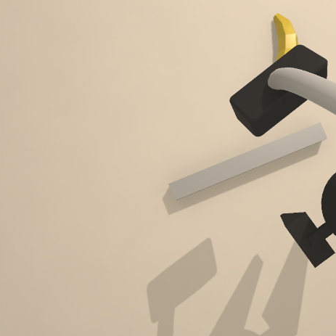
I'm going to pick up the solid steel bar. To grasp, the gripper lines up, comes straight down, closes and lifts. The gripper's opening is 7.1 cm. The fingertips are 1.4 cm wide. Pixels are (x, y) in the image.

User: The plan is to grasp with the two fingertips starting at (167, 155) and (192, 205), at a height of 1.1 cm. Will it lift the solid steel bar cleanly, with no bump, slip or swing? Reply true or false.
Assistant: false
